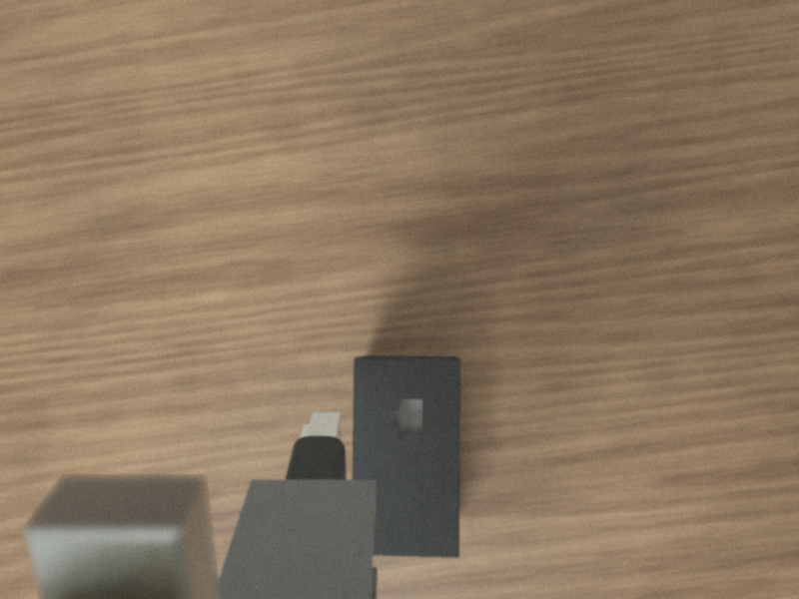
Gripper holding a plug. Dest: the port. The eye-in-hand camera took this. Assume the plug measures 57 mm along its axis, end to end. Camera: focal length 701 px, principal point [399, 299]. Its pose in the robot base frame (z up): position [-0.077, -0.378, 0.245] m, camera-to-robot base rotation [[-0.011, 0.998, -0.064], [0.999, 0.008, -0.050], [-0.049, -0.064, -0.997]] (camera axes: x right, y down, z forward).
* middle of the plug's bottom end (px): [326, 432]
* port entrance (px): [410, 420]
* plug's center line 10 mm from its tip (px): [322, 455]
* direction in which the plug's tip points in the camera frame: [0.00, -0.36, 0.93]

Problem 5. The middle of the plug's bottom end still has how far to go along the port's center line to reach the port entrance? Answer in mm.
Hard to tell from nearly end-on: probably 27 to 49 mm. A side view would settle it.
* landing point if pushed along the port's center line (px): [343, 418]

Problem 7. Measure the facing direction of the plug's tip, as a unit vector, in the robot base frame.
[-0.42, -0.05, -0.91]

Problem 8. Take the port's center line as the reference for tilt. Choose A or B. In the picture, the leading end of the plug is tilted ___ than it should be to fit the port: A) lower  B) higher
B

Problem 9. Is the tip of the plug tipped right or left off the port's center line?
left

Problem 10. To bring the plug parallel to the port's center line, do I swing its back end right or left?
left

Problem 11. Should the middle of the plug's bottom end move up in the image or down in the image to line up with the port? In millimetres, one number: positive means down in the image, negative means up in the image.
0

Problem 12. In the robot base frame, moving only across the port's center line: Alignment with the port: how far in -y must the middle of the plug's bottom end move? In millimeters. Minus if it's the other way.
-19

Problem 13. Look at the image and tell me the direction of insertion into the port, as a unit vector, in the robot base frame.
[0.00, 0.00, -1.00]

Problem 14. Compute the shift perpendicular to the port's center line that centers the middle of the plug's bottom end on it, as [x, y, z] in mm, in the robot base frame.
[0.2, 19.4, 0.0]
